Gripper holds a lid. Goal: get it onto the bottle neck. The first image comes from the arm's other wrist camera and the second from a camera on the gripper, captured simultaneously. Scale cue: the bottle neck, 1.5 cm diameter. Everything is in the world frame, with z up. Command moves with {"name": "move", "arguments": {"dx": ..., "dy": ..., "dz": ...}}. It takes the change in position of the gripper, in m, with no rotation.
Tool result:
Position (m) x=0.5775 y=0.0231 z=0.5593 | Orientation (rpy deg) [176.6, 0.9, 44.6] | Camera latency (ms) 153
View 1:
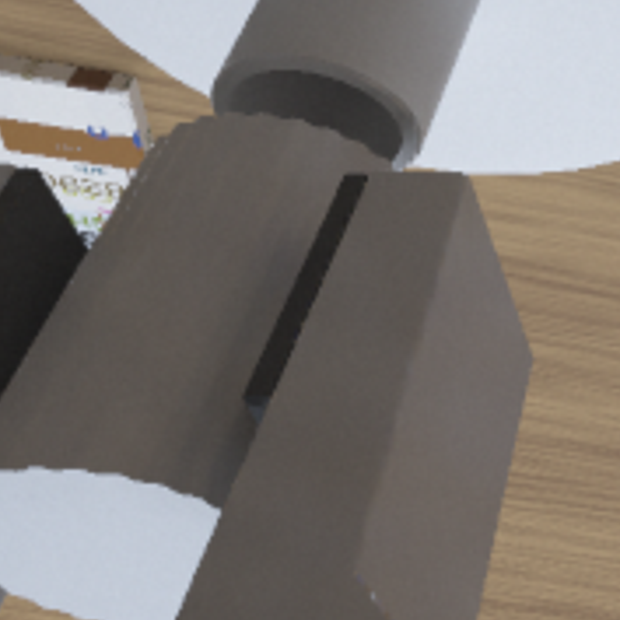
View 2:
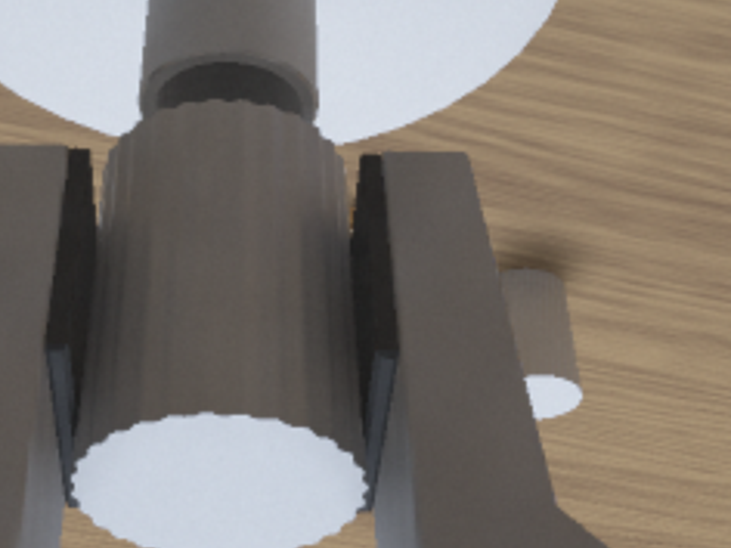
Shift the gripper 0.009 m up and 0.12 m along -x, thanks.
{"name": "move", "arguments": {"dx": -0.1200, "dy": 0.0000, "dz": 0.0090}}
